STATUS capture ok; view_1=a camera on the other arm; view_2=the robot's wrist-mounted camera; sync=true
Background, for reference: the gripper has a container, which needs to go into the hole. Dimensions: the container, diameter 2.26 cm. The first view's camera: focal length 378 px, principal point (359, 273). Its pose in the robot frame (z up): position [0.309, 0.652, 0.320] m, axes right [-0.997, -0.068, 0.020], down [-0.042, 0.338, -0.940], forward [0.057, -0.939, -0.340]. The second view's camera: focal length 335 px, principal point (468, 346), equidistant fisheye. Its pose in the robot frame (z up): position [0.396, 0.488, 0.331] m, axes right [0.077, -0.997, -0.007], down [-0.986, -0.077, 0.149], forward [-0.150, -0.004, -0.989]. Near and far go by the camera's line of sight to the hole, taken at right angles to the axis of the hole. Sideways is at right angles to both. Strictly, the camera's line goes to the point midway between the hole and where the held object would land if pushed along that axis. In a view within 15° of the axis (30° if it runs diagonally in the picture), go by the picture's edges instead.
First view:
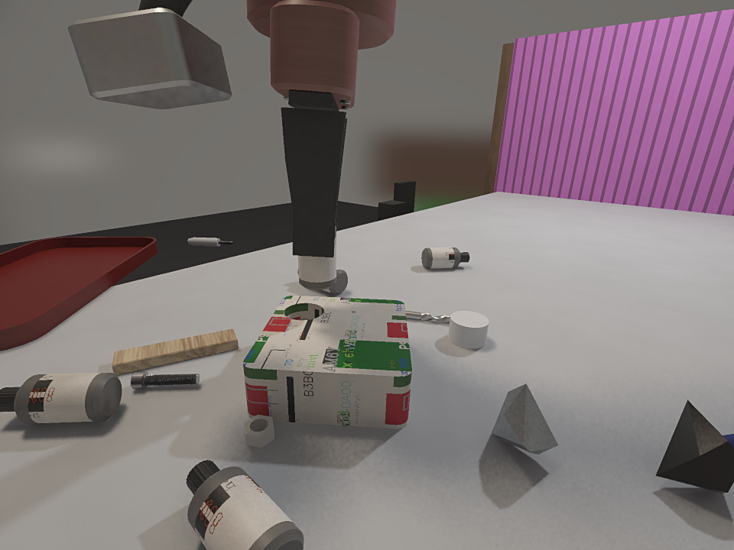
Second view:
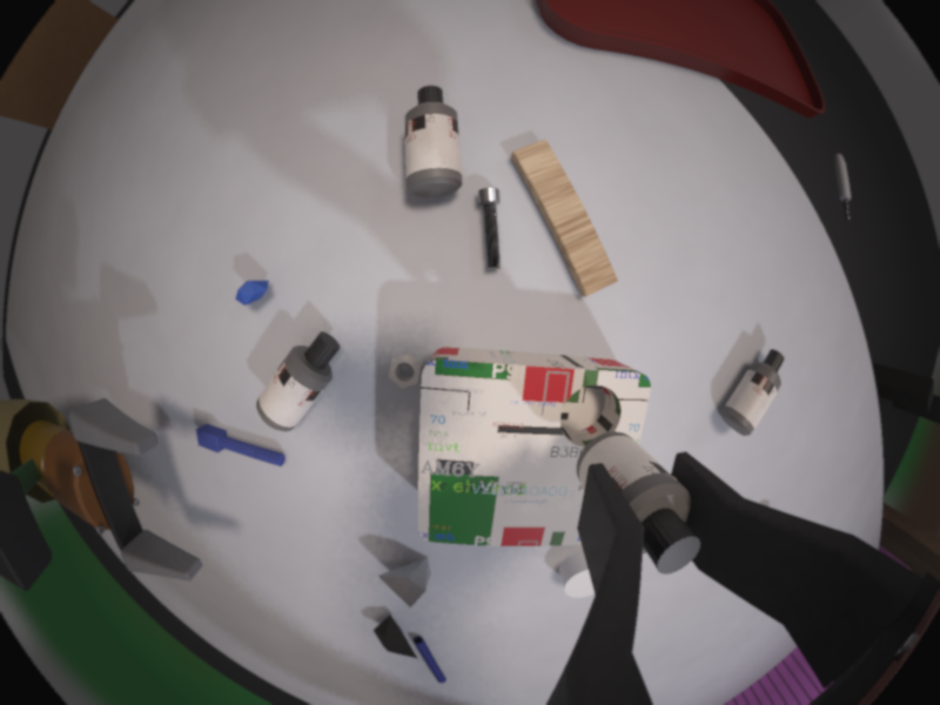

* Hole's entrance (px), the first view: (304, 311)
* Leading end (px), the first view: (317, 284)
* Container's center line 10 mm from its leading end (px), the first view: (317, 268)
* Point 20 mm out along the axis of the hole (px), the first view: (303, 281)
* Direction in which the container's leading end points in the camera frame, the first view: [-0.02, 0.94, 0.34]
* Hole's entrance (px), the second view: (591, 416)
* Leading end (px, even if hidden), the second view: (605, 459)
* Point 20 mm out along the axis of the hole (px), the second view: (611, 437)
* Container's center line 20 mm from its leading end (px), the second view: (629, 490)
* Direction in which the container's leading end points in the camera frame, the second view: [0.01, -0.15, 0.99]
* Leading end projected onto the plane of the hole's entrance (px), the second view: (589, 438)
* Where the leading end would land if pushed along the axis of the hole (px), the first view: (318, 311)
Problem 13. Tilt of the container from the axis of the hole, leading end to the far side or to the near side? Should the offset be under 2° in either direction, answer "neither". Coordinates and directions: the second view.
neither
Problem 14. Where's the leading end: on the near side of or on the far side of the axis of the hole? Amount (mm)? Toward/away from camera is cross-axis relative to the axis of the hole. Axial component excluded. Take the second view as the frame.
6.5 mm to the far side
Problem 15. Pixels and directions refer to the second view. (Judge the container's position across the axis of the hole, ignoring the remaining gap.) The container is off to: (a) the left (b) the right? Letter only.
a
